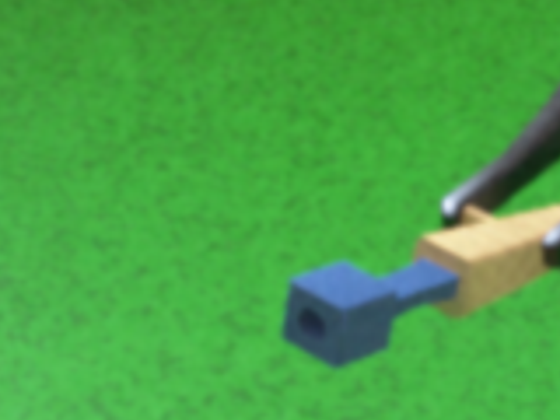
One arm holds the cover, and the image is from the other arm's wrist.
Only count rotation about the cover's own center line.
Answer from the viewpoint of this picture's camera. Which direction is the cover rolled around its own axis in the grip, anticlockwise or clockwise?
Clockwise
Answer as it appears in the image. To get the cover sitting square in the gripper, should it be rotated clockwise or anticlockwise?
Anticlockwise
